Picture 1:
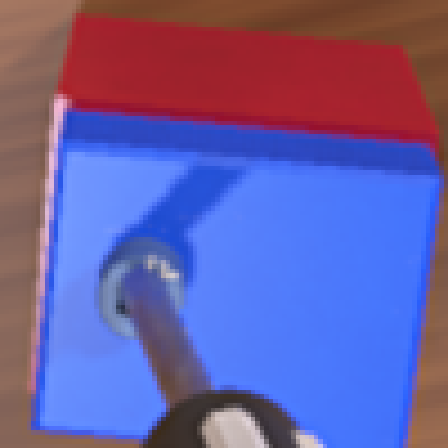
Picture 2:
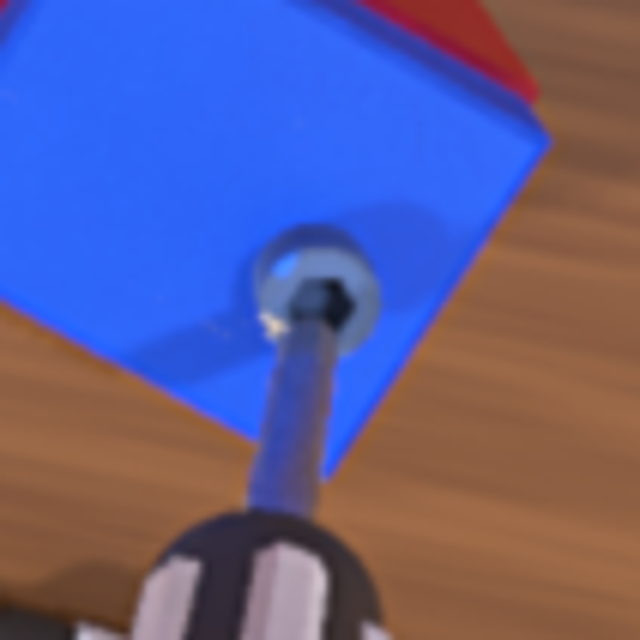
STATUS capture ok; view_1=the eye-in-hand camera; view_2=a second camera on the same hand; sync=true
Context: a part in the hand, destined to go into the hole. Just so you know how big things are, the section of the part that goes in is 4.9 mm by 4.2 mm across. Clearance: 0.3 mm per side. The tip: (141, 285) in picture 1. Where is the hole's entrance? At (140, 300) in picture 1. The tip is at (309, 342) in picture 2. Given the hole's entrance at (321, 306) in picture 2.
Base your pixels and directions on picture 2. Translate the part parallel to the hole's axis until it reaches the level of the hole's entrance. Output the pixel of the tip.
(306, 333)
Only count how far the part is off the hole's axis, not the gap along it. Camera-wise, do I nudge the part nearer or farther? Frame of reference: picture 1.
farther
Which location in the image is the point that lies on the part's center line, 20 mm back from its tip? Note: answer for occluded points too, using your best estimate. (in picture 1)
(167, 345)
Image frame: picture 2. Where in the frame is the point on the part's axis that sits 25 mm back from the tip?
(289, 456)
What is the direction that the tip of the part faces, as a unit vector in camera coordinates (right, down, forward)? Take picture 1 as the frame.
[-0.13, -0.20, 0.97]
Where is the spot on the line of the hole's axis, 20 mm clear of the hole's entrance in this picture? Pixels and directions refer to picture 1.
(136, 370)
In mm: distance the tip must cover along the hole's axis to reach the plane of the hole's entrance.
2 mm
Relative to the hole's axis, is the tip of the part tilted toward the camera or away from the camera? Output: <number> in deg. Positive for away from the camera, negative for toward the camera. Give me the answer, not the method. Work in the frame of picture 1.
3
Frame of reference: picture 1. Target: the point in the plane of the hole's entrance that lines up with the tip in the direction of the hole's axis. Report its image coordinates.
(141, 278)
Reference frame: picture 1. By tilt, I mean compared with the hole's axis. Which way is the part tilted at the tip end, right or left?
Left
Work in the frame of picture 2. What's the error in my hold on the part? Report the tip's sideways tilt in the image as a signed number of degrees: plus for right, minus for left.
8°
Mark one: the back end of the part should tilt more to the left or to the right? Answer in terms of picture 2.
right
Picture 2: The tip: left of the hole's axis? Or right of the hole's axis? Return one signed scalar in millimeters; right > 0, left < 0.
-2
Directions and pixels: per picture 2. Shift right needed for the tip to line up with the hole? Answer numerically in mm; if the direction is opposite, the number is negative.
2
